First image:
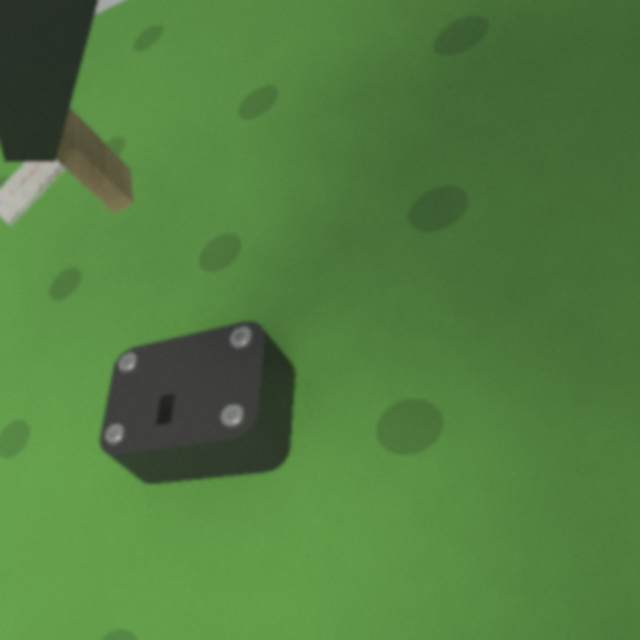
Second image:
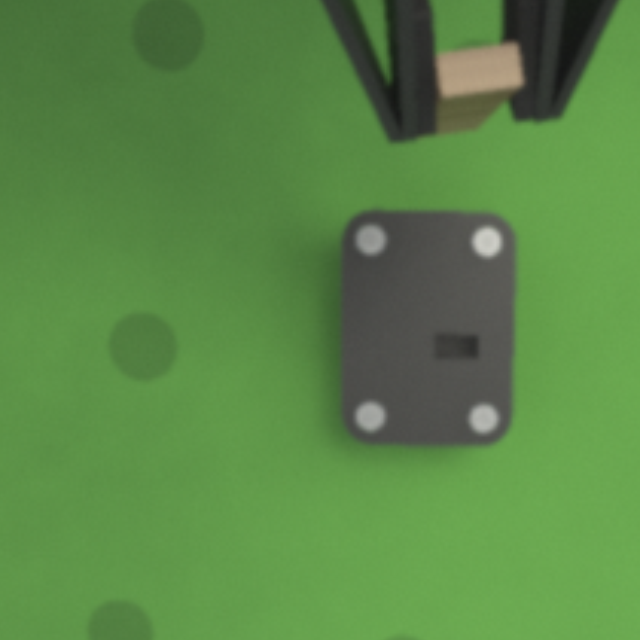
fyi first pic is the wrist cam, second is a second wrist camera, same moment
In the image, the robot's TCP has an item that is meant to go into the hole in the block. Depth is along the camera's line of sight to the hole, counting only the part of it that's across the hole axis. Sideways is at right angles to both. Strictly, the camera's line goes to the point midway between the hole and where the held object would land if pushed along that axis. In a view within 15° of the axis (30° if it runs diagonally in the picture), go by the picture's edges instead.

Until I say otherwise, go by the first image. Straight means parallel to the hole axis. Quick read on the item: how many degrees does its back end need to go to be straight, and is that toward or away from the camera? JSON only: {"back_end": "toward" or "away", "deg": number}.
{"back_end": "away", "deg": 5}
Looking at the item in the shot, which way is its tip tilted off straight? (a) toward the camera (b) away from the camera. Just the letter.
b
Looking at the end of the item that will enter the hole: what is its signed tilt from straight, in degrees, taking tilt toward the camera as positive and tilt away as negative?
-5°
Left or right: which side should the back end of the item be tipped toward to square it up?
Right
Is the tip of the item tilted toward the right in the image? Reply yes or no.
yes
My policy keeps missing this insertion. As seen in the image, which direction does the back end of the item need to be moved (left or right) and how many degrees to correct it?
Right, 5 degrees
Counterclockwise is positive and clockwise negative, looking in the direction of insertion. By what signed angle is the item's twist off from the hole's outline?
+10°
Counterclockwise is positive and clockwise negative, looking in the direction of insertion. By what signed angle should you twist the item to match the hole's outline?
-10°
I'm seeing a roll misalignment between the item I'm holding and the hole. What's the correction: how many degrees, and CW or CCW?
10° CW
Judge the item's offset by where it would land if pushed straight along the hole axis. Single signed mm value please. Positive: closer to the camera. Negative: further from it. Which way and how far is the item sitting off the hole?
19.4
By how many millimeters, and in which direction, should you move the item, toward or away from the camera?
19.4 mm away from the camera
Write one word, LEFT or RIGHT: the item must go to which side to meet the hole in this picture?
LEFT
